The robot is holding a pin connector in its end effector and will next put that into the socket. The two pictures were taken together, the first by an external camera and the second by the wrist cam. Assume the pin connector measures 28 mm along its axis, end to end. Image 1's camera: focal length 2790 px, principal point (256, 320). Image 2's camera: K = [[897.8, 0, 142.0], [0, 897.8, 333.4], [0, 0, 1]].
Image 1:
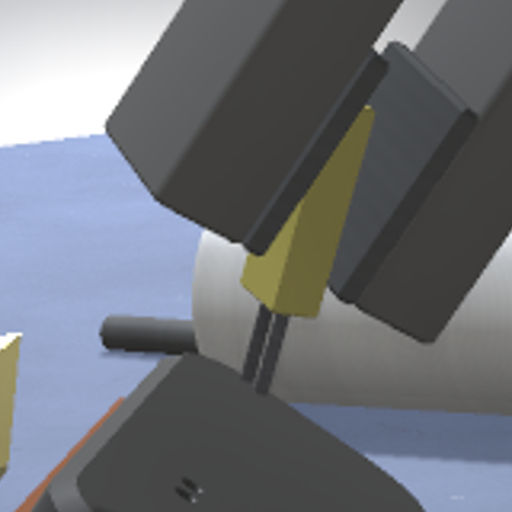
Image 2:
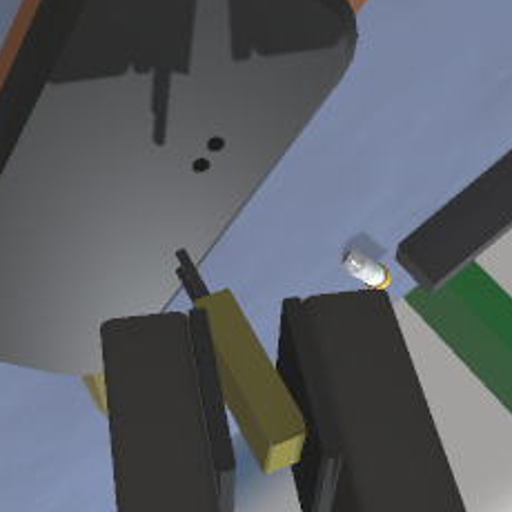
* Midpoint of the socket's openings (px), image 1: (188, 490)
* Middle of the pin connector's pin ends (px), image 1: (253, 386)
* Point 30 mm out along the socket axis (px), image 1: (378, 209)
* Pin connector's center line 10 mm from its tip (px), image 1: (283, 282)
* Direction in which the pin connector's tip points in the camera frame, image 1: [-0.26, 0.94, 0.23]
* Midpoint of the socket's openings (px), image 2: (208, 154)
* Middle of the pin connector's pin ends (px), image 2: (180, 261)
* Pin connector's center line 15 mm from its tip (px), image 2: (234, 359)
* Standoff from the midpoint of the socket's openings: 8.5 mm
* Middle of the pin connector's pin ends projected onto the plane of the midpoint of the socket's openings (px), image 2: (171, 213)
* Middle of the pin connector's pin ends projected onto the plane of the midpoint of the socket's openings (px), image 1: (202, 461)
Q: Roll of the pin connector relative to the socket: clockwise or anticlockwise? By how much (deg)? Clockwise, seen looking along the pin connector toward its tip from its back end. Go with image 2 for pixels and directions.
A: Anticlockwise, 31 deg
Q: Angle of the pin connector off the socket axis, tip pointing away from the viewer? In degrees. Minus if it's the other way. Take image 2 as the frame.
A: -10
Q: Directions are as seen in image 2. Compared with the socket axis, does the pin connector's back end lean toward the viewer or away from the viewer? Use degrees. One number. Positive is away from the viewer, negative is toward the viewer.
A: +10
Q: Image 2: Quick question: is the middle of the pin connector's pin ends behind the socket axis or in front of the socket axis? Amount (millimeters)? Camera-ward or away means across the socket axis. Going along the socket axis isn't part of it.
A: Behind, 8.0 mm
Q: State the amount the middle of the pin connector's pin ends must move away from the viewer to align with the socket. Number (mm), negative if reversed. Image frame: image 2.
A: -8.0
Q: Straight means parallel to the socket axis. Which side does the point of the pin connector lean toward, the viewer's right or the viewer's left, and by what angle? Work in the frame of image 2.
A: The viewer's left, 15°
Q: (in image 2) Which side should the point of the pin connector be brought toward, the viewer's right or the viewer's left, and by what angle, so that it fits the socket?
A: The viewer's right, 15°
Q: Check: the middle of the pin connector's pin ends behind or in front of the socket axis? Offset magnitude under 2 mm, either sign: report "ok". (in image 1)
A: Behind
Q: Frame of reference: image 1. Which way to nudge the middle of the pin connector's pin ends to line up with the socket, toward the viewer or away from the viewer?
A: Toward
